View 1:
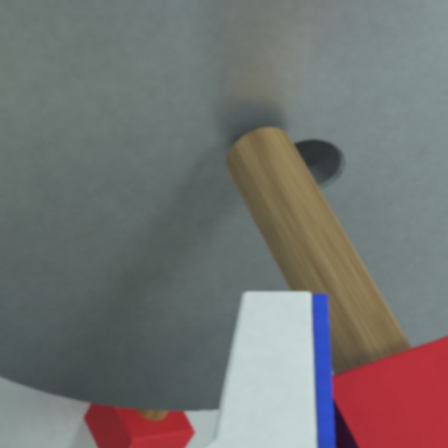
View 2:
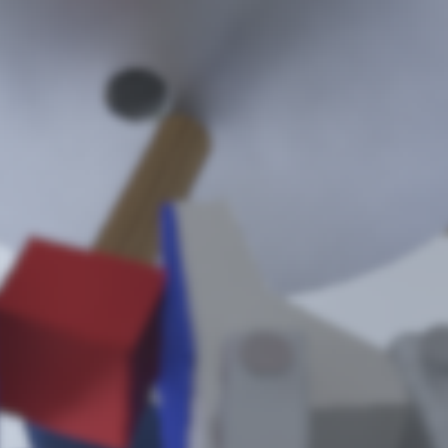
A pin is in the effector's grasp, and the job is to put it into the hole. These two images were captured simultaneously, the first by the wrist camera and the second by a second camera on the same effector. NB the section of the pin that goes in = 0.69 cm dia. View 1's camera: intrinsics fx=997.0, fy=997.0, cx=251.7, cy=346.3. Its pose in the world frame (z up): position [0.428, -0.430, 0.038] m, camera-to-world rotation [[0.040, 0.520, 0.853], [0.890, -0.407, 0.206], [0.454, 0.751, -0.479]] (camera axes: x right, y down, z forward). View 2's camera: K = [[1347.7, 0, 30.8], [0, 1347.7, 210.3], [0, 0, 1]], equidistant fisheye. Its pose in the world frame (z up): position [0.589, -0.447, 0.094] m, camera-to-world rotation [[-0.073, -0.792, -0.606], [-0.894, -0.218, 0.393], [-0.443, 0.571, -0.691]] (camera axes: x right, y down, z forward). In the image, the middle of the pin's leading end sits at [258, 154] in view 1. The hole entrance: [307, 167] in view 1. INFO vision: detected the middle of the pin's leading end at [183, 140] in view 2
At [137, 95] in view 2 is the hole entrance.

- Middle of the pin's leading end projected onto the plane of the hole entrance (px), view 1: [256, 139]
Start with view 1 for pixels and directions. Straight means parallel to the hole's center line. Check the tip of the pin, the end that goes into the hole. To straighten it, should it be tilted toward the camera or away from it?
Away from it
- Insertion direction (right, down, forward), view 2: [0.09, -0.63, 0.77]
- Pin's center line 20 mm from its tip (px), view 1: [344, 310]
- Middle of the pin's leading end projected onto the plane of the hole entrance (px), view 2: [183, 129]
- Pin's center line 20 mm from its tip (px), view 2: [128, 246]
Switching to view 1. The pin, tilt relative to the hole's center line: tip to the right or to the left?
Left
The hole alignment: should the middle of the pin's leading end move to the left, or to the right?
Right
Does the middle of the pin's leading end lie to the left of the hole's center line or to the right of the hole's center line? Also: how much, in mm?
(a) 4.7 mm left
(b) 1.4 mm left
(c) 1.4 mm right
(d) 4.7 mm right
a
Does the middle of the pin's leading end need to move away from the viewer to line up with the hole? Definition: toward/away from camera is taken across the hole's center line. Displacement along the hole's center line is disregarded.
Yes
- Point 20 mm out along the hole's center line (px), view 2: [131, 207]
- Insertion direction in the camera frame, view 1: [-0.10, -0.83, 0.54]
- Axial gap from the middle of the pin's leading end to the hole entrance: 2.0 mm
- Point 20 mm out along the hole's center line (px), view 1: [336, 326]
